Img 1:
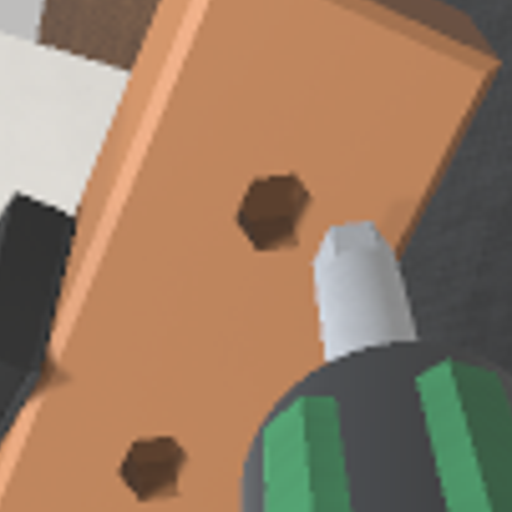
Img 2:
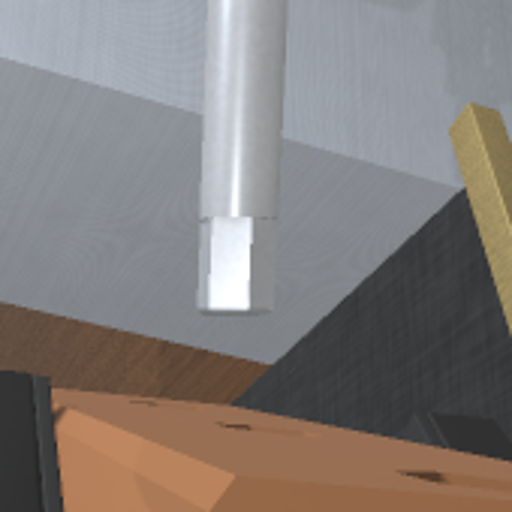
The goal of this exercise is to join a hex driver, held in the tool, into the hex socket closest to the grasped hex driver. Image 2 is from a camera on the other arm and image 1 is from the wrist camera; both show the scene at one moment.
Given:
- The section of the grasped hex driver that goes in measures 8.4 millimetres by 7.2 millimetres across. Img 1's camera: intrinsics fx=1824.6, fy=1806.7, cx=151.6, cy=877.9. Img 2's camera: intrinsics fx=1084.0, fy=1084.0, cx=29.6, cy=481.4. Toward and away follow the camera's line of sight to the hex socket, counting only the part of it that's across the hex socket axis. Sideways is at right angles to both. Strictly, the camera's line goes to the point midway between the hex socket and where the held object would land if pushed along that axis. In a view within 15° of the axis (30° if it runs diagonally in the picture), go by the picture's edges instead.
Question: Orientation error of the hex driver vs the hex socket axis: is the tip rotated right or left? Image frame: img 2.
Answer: right

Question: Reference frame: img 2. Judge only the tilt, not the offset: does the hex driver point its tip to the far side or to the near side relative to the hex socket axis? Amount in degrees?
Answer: far side, 1°

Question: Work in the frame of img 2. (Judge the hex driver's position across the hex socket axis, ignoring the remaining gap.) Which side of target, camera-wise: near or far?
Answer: Far.

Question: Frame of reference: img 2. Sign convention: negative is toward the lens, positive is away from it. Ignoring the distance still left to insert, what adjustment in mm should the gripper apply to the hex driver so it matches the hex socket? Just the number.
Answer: -3.5
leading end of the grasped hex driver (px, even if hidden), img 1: x=353, y=257
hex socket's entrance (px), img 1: x=276, y=213
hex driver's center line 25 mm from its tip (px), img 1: x=370, y=345
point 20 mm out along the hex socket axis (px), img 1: x=297, y=282
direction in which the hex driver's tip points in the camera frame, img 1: [0.03, -0.60, 0.80]
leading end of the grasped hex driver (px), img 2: x=234, y=314
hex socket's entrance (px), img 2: x=167, y=405
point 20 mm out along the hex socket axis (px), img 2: x=189, y=217
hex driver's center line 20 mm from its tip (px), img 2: x=242, y=125
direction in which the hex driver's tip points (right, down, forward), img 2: [-0.02, 0.99, 0.12]
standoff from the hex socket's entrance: 10.6 mm
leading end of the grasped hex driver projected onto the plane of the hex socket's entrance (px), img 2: x=222, y=410
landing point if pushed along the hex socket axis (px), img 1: x=340, y=222

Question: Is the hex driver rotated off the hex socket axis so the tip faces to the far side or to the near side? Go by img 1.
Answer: far side

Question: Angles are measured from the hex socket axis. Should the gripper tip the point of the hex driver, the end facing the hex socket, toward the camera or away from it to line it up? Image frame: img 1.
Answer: Toward the camera
